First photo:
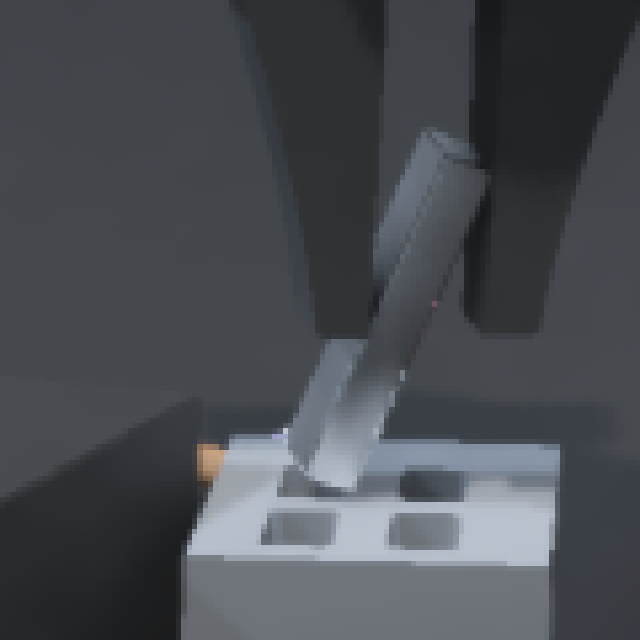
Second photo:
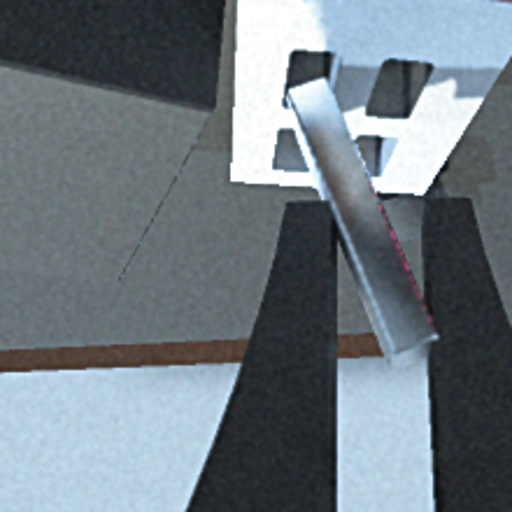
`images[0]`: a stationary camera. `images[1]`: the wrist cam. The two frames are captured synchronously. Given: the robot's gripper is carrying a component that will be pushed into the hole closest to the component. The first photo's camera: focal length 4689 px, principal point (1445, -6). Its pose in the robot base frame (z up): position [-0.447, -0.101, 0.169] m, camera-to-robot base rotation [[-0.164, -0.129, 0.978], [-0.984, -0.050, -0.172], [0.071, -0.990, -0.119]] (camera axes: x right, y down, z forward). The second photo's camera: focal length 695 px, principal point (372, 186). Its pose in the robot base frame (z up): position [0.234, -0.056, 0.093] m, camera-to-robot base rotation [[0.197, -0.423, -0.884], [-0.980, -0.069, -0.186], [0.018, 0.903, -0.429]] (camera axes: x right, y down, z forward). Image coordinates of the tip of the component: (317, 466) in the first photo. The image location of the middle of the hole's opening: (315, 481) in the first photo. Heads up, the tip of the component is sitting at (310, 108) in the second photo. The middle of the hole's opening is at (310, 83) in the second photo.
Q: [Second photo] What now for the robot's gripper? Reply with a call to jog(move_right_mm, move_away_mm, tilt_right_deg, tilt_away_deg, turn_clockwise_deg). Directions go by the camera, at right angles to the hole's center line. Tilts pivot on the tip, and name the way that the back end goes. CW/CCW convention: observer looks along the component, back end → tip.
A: jog(-0.1, -3.3, -21, 0, 12)
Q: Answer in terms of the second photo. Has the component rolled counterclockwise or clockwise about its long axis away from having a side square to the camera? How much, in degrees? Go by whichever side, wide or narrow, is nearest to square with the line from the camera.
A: 6° clockwise
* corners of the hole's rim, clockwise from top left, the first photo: (286, 464), (354, 466), (345, 499), (274, 497)
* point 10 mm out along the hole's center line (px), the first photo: (318, 403)
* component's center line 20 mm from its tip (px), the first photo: (383, 320)
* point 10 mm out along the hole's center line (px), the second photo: (309, 136)
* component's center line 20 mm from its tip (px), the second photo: (354, 213)
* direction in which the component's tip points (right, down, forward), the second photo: [-0.37, -0.85, 0.36]
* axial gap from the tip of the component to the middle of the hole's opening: 2.7 mm
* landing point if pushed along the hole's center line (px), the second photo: (310, 94)
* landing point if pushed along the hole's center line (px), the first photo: (316, 487)
